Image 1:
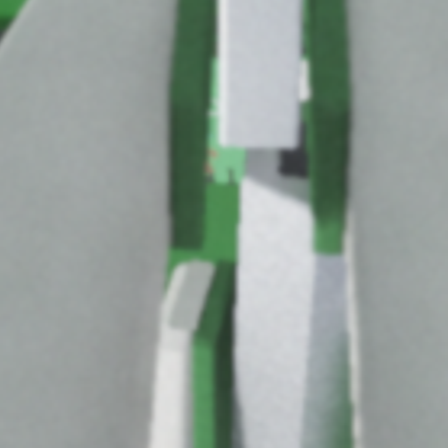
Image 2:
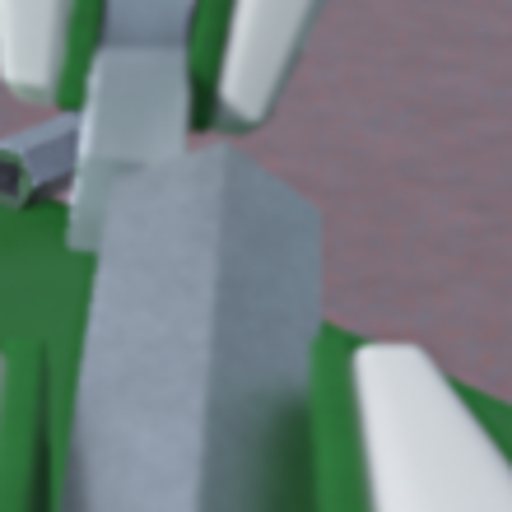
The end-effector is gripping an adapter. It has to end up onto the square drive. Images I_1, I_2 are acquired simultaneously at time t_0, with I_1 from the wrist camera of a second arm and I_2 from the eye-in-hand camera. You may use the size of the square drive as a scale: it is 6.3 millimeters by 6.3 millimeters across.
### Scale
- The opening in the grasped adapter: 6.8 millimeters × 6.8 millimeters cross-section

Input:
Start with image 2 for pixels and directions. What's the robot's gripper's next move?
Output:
Swing the adapter's tail end 3 deg closer to the camera, pivoting on its leading end. Move the adapter 5 mm left and 1 mm closer to the camera. Then slide it straight on.
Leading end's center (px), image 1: [319, 150]
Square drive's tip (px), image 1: [259, 121]
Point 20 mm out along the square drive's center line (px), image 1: [256, 291]
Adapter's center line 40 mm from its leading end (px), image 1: [297, 439]
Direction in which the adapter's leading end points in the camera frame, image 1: [-0.01, -0.81, -0.59]
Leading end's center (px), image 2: [206, 244]
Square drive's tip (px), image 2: [125, 209]
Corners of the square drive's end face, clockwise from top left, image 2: [82, 153], [186, 171], [167, 264], [65, 247]
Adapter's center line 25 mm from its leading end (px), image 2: [185, 481]
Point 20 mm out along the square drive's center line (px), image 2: [111, 366]
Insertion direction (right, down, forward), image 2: [0.11, -0.51, 0.85]
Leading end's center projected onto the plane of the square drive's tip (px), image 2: [207, 223]
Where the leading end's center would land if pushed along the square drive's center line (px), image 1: [320, 123]
